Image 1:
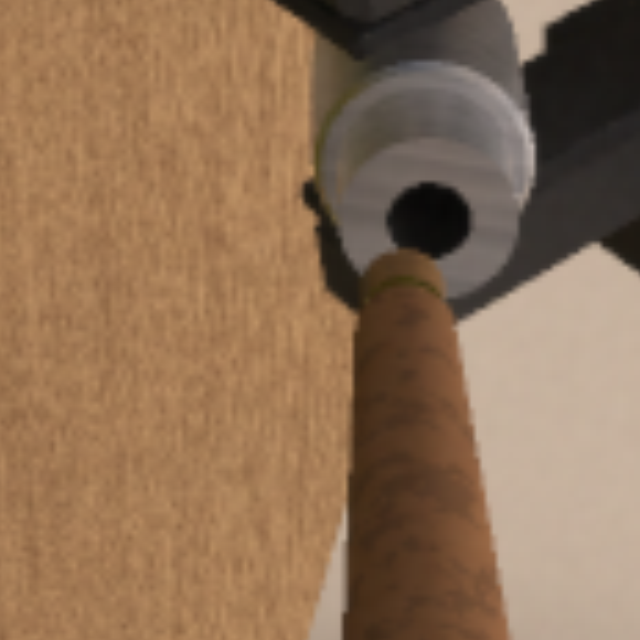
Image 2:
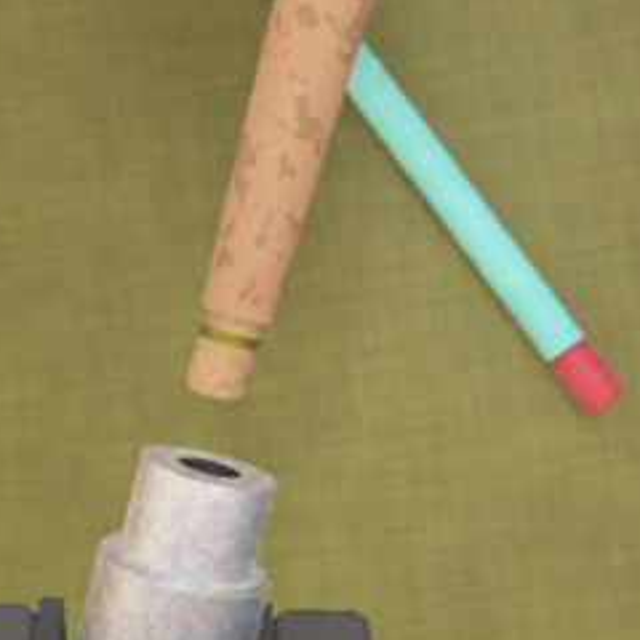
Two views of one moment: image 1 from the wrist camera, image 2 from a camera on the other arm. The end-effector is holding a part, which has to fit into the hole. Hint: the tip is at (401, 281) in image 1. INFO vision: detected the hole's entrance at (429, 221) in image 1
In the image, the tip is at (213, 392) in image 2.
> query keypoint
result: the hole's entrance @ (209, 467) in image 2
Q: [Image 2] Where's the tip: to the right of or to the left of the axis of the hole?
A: left

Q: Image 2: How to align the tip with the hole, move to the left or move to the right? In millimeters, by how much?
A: right, 1 mm

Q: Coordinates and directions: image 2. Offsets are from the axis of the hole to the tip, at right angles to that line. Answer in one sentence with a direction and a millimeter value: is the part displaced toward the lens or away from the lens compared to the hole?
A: It is displaced 2 mm away from the lens.

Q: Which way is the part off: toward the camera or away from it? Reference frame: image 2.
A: Away from the camera, 2 mm.

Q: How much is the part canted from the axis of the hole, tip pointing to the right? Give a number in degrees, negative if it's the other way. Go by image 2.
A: -2

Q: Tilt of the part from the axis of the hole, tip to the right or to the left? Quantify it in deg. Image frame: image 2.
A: left, 2°
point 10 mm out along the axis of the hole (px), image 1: (436, 299)
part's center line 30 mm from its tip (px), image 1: (419, 551)
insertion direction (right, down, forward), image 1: [-0.08, -0.51, 0.86]
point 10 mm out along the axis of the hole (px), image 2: (240, 343)
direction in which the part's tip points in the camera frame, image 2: [-0.27, 0.95, 0.15]
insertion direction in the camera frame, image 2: [-0.24, 0.96, 0.15]
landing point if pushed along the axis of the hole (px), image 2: (197, 459)
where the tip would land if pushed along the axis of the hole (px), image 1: (399, 239)
